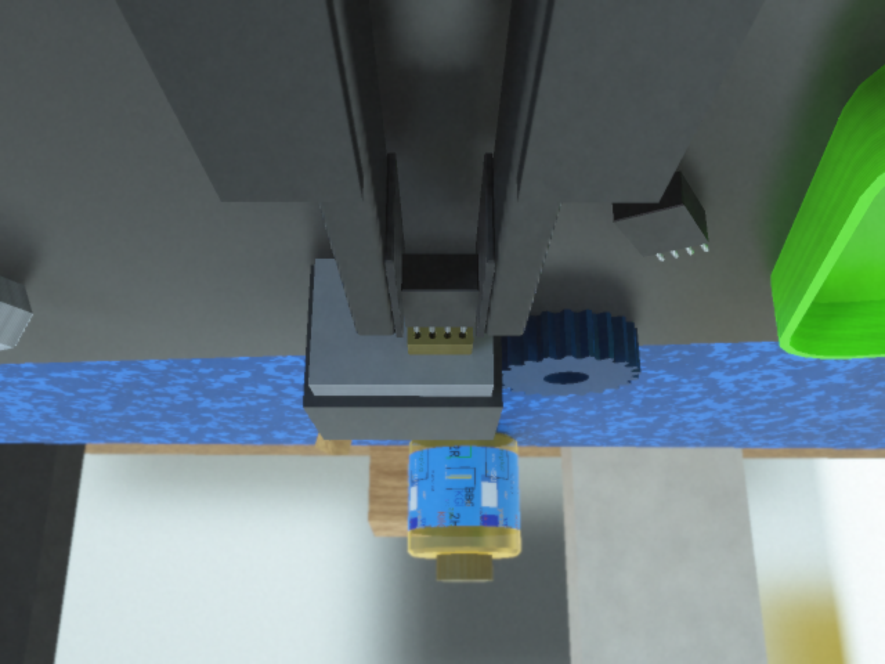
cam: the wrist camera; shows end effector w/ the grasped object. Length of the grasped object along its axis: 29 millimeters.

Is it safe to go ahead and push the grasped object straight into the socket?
Yes. It's lined up and straight, so guide it straight in.
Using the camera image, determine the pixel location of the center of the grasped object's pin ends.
(440, 322)
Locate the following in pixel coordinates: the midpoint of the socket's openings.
(440, 327)
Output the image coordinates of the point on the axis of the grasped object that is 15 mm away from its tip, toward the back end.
(440, 298)
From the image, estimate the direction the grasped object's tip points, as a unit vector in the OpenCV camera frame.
[0.00, 0.33, 0.94]
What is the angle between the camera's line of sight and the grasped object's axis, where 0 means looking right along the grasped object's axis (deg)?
20 degrees
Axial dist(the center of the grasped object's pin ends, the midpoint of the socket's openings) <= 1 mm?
No
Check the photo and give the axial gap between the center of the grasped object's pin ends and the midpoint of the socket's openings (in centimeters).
0.39 cm
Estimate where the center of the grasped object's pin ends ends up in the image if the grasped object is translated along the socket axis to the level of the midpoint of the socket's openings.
(440, 328)
